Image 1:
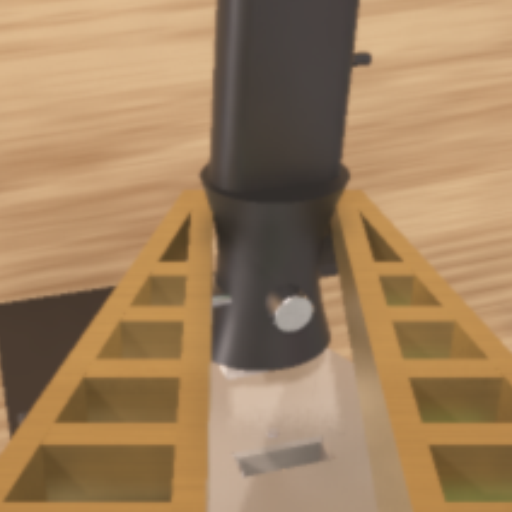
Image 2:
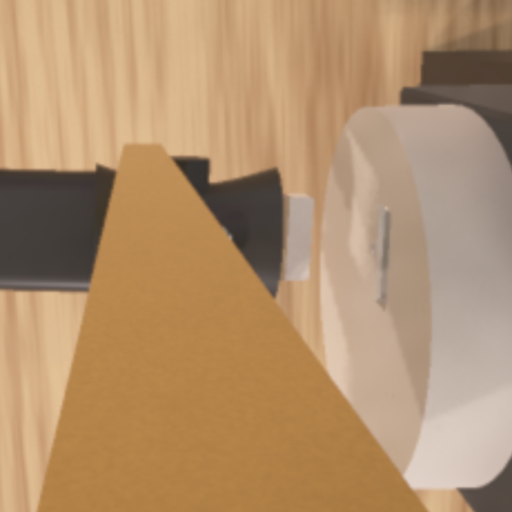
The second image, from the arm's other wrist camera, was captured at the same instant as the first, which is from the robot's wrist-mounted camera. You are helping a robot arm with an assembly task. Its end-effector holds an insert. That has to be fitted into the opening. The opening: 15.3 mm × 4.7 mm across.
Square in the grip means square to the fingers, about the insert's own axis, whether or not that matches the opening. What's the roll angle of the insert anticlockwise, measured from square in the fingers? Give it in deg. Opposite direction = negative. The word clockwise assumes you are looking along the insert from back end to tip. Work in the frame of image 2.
20
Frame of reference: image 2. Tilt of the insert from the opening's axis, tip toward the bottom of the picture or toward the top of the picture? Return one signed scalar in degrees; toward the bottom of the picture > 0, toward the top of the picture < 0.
2
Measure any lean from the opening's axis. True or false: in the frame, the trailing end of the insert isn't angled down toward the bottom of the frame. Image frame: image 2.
True
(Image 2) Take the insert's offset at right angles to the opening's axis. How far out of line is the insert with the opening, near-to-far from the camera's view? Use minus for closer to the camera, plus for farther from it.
+13.6 mm
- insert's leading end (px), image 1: (260, 365)
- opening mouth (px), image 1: (283, 455)
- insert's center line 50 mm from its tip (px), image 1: (280, 107)
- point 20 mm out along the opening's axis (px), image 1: (287, 363)
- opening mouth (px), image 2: (382, 257)
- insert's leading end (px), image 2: (308, 237)
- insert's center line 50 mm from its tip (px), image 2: (29, 230)
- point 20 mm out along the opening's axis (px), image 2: (260, 260)
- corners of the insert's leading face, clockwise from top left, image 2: (308, 196), (313, 199), (308, 278), (303, 273)
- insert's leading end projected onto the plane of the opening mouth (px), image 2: (359, 236)
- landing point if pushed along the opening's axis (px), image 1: (259, 404)
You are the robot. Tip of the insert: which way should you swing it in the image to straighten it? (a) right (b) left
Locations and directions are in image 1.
a
